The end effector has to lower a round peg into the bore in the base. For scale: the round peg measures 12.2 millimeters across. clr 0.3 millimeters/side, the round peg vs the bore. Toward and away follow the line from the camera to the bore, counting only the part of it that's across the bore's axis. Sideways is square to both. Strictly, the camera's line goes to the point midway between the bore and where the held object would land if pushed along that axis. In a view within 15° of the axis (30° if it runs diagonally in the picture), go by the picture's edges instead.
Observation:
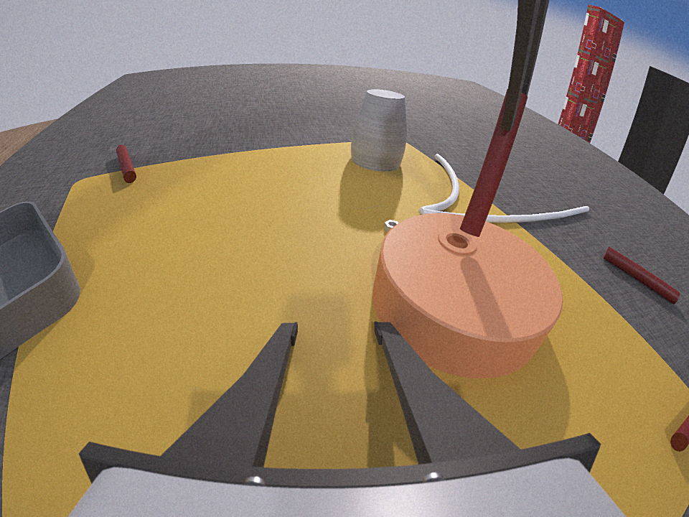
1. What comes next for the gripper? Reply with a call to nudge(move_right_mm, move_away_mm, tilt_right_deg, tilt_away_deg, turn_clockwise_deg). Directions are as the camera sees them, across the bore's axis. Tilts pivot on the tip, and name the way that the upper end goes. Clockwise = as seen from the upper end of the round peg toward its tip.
nudge(-4.8, 2.1, -3, -19, 0)
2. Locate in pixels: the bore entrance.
(458, 240)
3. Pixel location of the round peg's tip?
(469, 232)
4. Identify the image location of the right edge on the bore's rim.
(468, 244)
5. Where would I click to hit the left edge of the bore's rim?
(447, 236)
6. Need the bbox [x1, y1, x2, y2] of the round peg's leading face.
[459, 228, 479, 236]
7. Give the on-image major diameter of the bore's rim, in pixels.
22 px
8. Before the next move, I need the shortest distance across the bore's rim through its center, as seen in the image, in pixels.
11 px
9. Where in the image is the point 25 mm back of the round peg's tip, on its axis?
(485, 190)
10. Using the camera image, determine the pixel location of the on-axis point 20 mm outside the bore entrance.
(467, 211)
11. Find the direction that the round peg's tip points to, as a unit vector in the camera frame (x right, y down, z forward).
[-0.27, 0.89, 0.36]
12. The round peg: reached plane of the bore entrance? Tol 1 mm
no
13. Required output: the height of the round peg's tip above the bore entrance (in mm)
8.9 mm
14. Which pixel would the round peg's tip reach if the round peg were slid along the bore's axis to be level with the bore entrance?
(465, 245)
